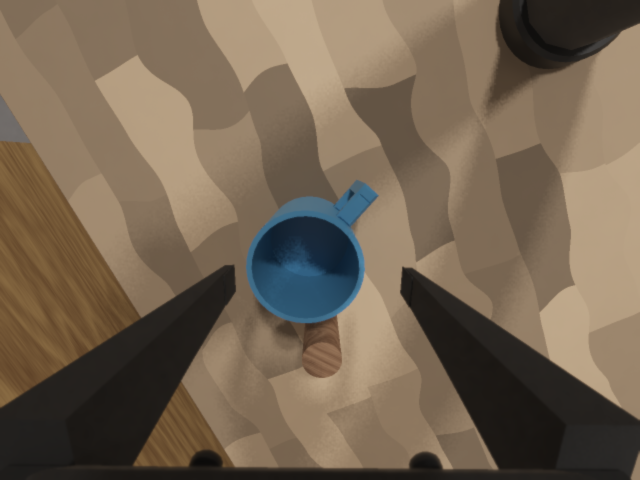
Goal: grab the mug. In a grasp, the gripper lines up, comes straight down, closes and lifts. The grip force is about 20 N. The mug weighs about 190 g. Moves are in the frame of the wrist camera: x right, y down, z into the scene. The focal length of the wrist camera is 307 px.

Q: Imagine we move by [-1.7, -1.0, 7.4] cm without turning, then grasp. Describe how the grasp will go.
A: A finger hits the mug on the way in.
